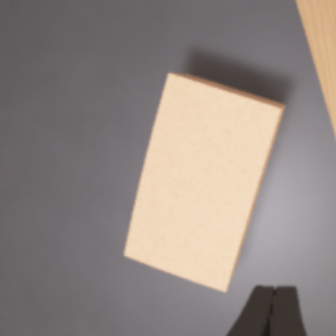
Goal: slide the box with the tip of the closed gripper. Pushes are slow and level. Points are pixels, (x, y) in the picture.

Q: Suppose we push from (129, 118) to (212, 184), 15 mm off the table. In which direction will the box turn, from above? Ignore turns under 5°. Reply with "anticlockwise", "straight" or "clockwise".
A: straight
